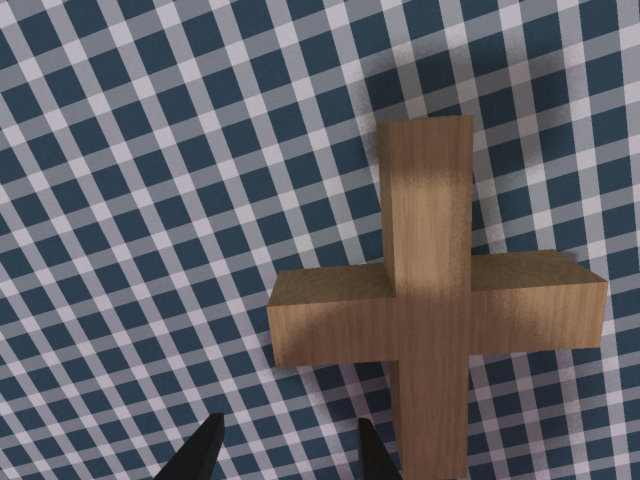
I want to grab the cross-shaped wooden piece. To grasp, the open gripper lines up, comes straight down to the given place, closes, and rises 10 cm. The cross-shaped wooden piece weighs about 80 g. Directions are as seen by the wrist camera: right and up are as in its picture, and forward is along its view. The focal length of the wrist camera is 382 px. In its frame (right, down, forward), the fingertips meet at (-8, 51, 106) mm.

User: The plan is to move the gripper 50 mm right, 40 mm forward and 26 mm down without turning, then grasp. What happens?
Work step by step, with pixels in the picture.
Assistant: Open fingertips: (380, 440) and (477, 444)
Their height above the table: 18 mm
Way in: clear.
The fingers overlap it by 12 mm from their tips.
Width at the pads: 22 mm
Once gripped, the pads press on it head-on.
Weight: about 80 g
Center of mass: (422, 304), 57 mm horizontally from the middle of where it's gripped
The pads can hold that.
Answer: It's held firmly, and lifts cleanly.

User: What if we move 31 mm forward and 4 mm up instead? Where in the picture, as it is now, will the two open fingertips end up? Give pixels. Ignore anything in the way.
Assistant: (246, 371) and (350, 374)

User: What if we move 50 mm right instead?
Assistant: (405, 422) and (540, 427)
